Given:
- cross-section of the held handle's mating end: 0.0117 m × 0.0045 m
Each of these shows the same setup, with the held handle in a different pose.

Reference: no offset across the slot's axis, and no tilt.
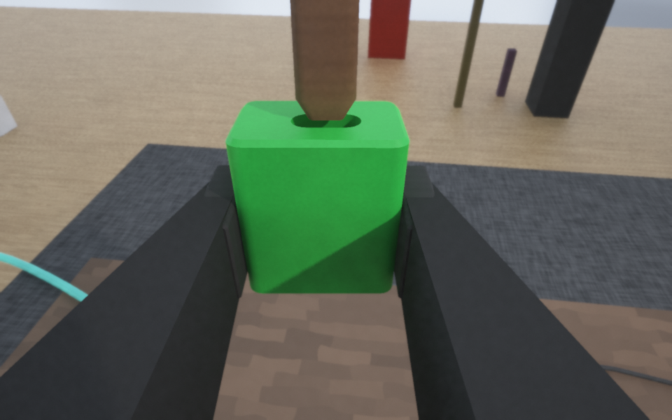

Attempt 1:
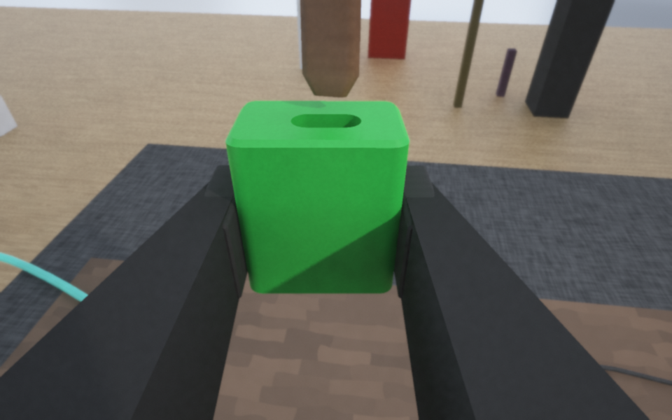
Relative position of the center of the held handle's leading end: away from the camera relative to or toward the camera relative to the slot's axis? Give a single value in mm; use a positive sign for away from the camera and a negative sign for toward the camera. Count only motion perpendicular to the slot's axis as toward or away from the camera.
4.6
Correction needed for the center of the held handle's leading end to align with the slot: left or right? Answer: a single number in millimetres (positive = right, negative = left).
-0.9
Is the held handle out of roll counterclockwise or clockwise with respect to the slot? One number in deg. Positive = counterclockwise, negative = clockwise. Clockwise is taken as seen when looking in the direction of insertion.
-19
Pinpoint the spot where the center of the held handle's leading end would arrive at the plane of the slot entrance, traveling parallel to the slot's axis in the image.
(330, 111)
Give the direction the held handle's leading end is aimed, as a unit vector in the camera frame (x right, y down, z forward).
[-0.01, 0.89, 0.45]

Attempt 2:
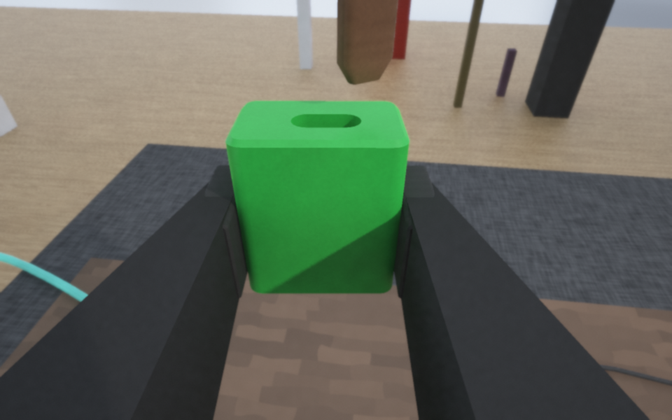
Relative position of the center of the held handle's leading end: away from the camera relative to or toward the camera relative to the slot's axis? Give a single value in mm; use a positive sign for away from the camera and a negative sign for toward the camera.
4.5
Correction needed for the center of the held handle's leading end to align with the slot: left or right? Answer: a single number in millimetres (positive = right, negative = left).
-7.3
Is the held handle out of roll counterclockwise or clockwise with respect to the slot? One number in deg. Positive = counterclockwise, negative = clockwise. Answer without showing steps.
28
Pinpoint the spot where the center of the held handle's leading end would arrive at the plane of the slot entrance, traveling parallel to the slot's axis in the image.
(362, 112)
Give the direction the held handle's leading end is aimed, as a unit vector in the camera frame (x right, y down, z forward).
[-0.01, 0.77, 0.64]

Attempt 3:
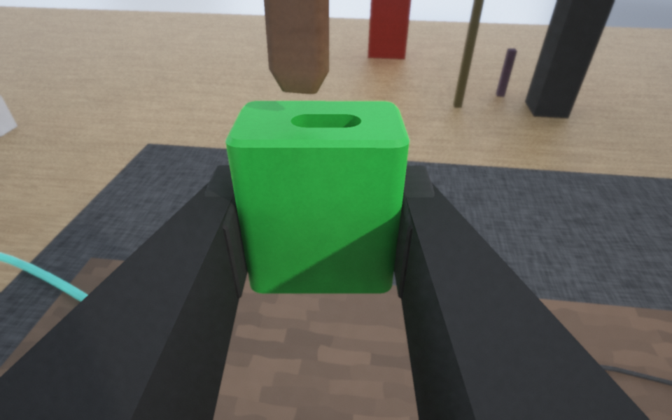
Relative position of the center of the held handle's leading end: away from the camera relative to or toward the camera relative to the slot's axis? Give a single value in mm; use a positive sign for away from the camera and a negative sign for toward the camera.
0.8
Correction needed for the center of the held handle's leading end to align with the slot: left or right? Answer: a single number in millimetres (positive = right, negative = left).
5.0
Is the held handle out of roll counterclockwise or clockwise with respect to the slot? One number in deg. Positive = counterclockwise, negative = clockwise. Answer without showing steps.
-16
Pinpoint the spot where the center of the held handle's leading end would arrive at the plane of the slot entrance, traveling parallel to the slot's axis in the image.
(301, 119)
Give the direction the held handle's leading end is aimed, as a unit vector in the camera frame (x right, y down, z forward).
[-0.01, 0.86, 0.51]

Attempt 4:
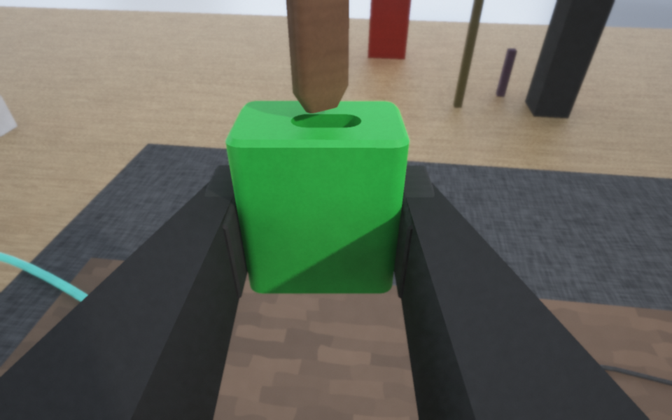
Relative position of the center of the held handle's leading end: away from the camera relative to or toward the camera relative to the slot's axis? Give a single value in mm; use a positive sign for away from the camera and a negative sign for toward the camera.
1.3
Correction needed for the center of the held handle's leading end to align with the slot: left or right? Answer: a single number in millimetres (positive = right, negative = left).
0.8
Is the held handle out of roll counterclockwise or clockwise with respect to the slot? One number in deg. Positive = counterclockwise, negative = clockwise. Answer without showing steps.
32
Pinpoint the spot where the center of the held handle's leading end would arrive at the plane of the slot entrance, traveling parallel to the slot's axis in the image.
(321, 118)
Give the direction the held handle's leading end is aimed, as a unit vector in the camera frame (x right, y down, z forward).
[0.01, 0.81, 0.59]

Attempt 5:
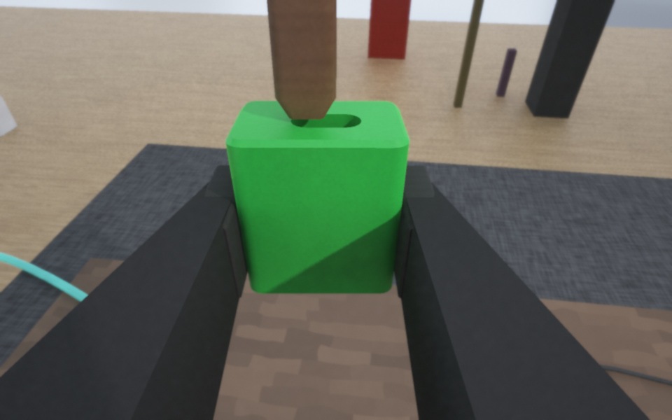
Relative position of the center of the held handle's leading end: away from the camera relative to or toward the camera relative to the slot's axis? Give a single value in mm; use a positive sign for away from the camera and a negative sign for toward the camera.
-0.2
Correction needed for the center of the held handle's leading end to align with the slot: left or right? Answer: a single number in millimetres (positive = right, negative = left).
3.8
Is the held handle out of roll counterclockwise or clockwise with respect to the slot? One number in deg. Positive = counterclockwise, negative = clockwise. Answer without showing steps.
0
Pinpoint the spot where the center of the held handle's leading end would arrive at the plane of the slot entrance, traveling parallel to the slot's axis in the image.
(306, 121)
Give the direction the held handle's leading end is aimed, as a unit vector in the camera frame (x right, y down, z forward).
[0.00, 0.82, 0.58]

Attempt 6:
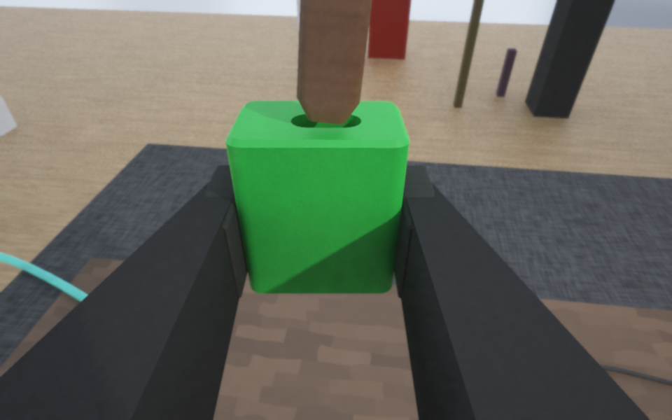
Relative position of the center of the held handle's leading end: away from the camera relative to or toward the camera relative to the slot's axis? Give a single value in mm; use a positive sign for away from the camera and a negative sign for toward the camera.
-3.7
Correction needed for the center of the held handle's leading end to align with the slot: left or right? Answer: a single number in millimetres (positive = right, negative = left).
-0.1
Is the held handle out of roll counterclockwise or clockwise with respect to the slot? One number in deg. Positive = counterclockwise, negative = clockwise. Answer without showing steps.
-5
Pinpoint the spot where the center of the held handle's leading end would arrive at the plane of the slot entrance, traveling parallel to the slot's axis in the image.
(326, 128)
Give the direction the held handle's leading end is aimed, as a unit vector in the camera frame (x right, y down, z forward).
[-0.09, 0.86, 0.50]
